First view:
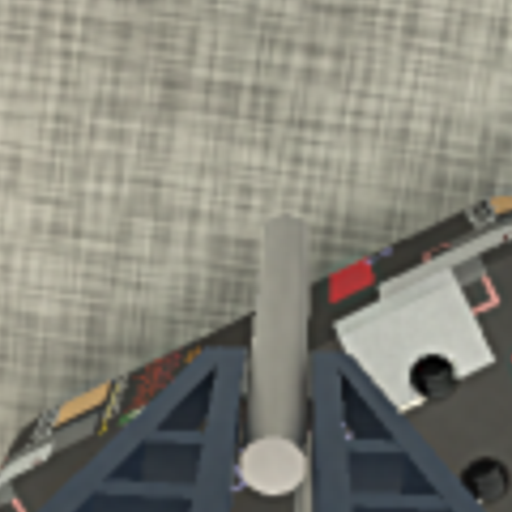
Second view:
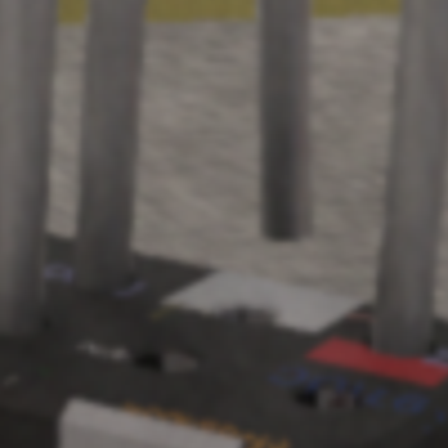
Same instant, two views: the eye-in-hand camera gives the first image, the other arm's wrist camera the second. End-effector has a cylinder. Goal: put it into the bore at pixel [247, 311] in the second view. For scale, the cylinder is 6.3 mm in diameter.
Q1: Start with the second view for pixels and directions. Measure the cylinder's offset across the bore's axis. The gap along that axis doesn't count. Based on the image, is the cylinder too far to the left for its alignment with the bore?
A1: No
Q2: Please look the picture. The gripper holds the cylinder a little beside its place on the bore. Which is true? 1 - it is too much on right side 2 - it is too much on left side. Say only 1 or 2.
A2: 1
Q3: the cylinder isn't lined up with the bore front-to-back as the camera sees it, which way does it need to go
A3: forward, toward the camera
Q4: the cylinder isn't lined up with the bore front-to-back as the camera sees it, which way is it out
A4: back, away from the camera
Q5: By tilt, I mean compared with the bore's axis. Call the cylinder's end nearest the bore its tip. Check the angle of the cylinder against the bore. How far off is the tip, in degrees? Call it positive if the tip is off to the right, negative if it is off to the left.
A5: +5°
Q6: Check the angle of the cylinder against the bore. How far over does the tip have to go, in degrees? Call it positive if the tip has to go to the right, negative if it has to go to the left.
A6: -5°
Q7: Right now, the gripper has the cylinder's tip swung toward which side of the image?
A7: Right
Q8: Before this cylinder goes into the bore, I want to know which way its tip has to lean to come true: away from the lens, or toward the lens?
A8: Toward the lens
